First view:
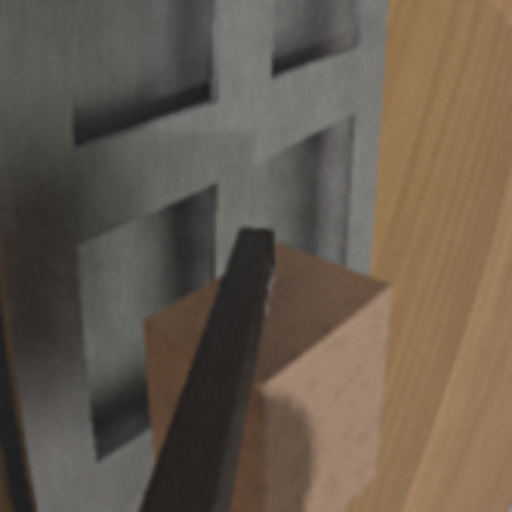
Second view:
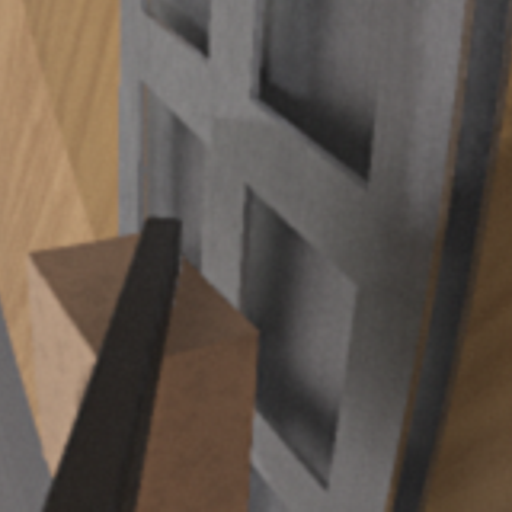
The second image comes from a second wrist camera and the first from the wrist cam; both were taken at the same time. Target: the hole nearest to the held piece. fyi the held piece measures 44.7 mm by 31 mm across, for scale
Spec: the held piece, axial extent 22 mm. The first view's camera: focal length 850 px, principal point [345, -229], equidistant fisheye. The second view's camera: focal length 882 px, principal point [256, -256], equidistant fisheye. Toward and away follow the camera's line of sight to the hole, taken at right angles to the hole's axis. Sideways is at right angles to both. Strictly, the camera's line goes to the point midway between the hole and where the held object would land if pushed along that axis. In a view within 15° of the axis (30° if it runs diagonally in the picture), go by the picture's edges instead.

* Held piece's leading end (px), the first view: [217, 384]
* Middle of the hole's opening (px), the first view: [155, 325]
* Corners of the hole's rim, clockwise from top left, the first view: [77, 245], [217, 182], [216, 383], [96, 463]
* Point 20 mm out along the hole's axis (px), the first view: [246, 369]
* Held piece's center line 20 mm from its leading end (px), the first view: [318, 435]
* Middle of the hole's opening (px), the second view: [285, 342]
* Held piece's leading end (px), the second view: [201, 386]
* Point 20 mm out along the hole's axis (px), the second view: [176, 372]
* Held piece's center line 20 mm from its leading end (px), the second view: [80, 418]
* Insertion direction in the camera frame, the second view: [0.88, 0.04, 0.47]
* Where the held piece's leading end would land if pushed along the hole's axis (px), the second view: [303, 356]
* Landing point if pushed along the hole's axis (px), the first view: [134, 342]
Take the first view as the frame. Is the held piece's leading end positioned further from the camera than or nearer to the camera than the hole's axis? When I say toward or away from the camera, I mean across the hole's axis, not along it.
Nearer
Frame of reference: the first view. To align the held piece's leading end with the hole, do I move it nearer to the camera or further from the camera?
Further
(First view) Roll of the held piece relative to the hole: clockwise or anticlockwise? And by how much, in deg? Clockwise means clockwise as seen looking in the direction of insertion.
Anticlockwise, 2.2°
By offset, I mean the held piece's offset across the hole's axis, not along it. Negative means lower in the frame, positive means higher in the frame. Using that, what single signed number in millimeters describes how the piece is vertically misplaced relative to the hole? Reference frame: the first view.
-5 mm
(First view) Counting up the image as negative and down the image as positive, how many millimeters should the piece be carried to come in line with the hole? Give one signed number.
-5 mm
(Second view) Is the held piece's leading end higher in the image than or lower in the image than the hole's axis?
Lower
